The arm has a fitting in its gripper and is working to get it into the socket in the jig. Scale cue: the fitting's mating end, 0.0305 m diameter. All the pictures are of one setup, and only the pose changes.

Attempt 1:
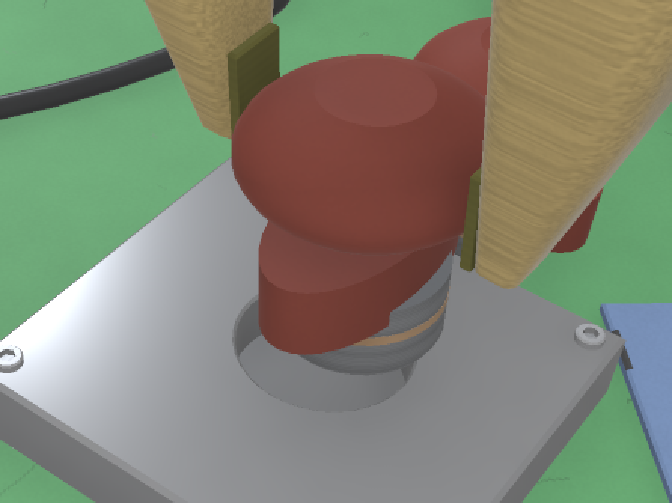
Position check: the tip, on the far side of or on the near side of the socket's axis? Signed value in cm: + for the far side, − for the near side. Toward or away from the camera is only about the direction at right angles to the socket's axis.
-0.60
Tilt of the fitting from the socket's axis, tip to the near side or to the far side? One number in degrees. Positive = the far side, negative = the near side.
-1.5
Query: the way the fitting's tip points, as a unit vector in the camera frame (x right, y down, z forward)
[0.01, 0.72, 0.70]
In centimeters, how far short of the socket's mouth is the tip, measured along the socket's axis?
1.32 cm

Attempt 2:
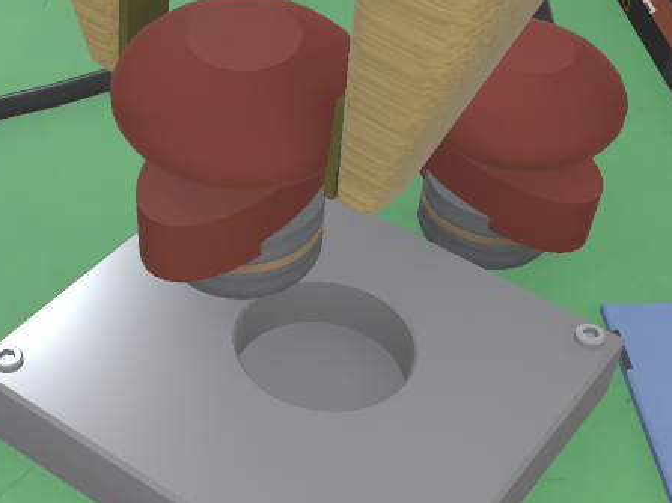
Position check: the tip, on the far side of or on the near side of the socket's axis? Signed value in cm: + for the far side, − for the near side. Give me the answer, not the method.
+1.18
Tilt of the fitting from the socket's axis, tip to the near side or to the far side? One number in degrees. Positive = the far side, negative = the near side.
+3.1
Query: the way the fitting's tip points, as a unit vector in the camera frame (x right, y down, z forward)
[0.00, 0.66, 0.76]
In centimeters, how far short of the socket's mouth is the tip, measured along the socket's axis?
1.18 cm

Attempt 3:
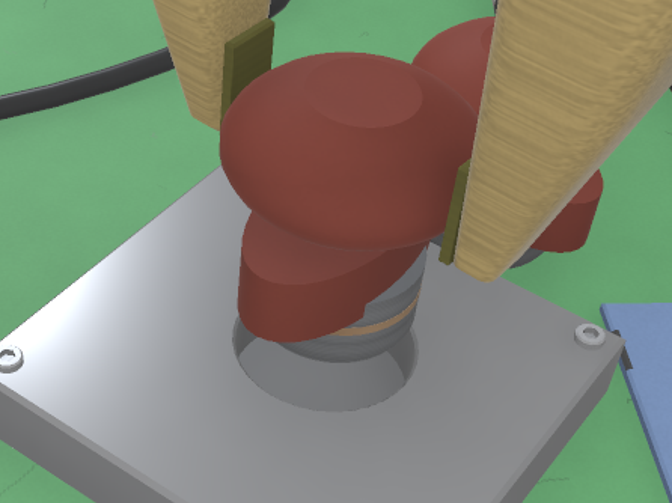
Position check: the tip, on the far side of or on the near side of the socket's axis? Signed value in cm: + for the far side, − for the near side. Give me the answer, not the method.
+0.04
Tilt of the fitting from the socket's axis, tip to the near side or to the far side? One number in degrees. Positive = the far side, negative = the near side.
-0.1
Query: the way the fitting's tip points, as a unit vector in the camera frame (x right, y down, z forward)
[-0.05, 0.69, 0.72]
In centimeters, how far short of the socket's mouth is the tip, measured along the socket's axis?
0.91 cm
